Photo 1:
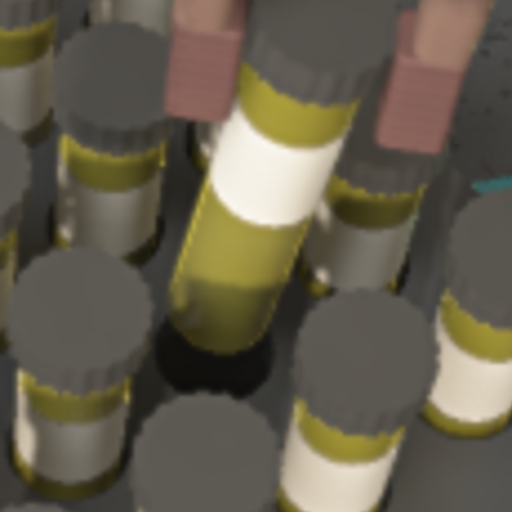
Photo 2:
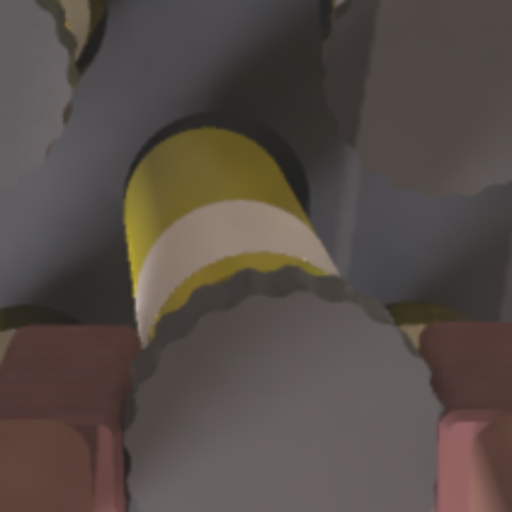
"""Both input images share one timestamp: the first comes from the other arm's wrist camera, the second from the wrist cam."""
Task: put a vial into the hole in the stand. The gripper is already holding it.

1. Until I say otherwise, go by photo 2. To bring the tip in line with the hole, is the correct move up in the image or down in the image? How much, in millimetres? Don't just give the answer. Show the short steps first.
Tip at (206, 207), hole at (216, 203)
Gap along the axis ≈ 7.9 mm
Pushed straight in, it lands at (209, 186)
Its miss has a component of 16.8 px up in the image
Scale that way ≈ 10.9 px/mm
Offset = 16.8 / 10.9 = 1.5 mm
Final answer: 1.5 mm down

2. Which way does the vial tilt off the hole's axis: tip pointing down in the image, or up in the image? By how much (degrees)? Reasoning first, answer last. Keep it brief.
Tip at (206, 207)
50 mm back along its center line: (262, 376)
If it were straight, that would be at (179, 403)
The difference has a component of 25.5 px up in the image
At about 15.61 px/mm, that's 25.5 / 15.61 = 1.6 mm
Its rear end leans asin(1.6 / 50) = 2° that way, so its tip points down in the image
Final answer: 2 degrees down

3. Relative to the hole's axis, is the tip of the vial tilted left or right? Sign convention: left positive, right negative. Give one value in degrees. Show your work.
Tip at (206, 207)
50 mm back along its center line: (262, 376)
If it were straight, that would be at (179, 403)
The difference has a component of 83.7 px right
At about 16.38 px/mm, that's 83.7 / 16.38 = 5.1 mm
Its rear end leans asin(5.1 / 50) = 6° that way, so its tip points left
Final answer: 6

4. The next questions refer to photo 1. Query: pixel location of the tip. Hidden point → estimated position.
(216, 311)

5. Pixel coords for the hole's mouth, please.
(214, 351)

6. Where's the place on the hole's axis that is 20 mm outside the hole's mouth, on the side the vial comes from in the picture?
(228, 274)

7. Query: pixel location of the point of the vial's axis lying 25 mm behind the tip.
(255, 206)

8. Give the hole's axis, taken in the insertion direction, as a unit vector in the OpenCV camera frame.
[-0.03, 0.60, 0.80]

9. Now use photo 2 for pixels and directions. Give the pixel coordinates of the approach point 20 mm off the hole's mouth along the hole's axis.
(209, 262)

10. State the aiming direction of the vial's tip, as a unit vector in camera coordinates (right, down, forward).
[-0.12, -0.21, 0.97]

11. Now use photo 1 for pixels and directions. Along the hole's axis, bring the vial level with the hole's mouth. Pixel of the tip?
(211, 340)

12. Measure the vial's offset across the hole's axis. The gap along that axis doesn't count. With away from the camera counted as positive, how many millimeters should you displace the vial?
-1.5 mm
